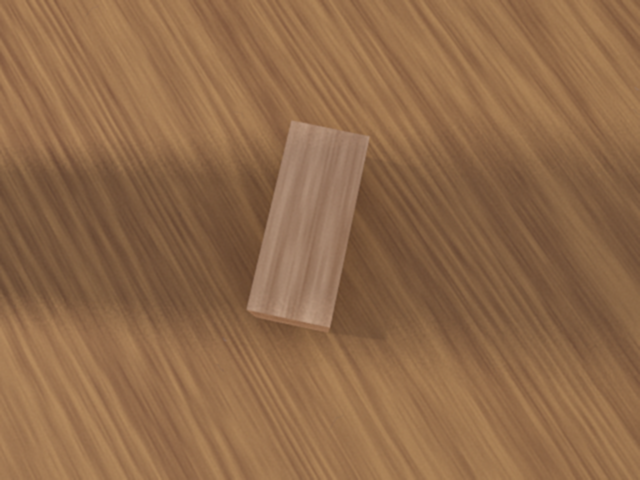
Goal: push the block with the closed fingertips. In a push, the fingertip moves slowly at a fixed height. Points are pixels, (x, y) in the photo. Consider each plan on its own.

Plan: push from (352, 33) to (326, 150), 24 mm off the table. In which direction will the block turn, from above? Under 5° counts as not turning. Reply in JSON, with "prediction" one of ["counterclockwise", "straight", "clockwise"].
{"prediction": "straight"}

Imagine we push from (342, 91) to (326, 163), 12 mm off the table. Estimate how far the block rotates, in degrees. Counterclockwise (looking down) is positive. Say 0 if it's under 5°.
0

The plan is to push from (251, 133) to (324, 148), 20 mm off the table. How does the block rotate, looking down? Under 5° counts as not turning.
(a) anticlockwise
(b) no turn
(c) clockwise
c

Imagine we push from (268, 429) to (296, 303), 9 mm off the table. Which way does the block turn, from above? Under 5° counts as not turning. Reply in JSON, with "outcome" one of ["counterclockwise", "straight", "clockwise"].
{"outcome": "straight"}

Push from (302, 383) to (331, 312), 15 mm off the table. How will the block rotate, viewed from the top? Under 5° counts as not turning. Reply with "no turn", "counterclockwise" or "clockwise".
counterclockwise

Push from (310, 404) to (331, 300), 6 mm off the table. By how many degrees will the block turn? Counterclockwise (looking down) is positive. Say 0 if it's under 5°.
14
